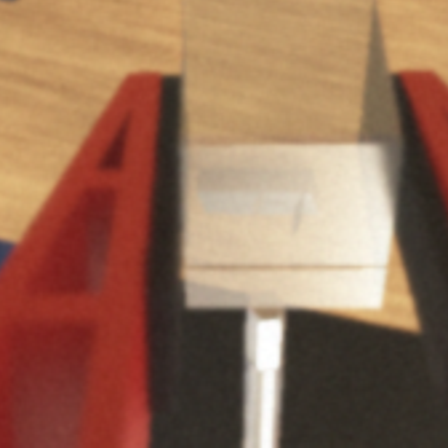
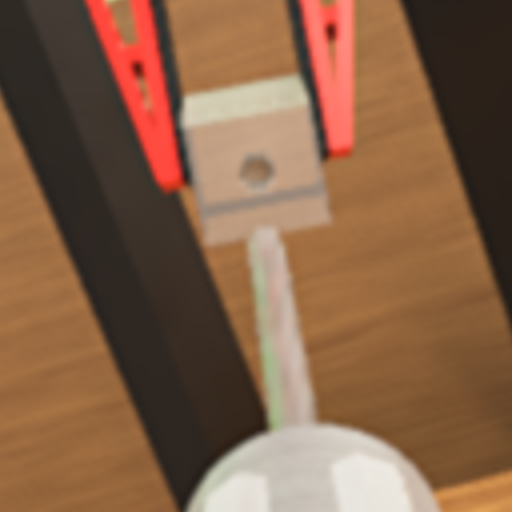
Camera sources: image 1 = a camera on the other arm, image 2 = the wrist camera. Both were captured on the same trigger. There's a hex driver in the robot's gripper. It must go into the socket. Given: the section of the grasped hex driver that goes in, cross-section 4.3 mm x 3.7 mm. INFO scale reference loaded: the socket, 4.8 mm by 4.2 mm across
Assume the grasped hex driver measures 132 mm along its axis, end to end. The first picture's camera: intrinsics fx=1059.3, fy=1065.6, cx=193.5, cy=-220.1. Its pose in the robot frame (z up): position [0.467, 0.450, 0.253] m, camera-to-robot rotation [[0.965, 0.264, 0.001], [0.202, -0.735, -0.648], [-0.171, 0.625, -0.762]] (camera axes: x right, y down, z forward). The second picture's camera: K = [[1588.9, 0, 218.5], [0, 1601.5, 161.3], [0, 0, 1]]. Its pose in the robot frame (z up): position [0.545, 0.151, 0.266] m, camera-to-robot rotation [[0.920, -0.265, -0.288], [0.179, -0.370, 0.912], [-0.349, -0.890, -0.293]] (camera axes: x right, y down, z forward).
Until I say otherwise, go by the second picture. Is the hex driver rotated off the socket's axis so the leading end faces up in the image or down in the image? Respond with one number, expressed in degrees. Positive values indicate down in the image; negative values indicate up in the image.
0

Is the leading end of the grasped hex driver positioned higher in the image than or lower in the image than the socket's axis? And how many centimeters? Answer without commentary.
lower, 0.36 cm

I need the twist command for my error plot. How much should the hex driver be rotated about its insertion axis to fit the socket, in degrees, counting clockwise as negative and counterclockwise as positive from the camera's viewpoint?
9°

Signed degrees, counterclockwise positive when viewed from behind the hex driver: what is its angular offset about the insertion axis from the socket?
-9

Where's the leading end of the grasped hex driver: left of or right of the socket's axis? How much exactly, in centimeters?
right, 0.02 cm
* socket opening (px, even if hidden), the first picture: [277, 223]
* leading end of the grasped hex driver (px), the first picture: [266, 305]
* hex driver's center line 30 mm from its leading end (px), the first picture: [261, 434]
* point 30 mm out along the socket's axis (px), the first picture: [270, 379]
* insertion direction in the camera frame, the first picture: [-0.02, -0.83, -0.56]
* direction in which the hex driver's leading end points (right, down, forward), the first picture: [-0.02, -0.83, -0.56]
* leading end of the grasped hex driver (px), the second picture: [265, 242]
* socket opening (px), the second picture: [257, 175]
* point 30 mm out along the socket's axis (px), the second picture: [266, 233]
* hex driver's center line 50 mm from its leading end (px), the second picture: [287, 384]
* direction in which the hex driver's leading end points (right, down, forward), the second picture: [-0.01, -0.22, 0.98]
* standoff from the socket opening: 2.10 cm
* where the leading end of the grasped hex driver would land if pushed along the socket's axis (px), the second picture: [258, 201]
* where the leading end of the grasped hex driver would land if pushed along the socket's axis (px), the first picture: [270, 191]
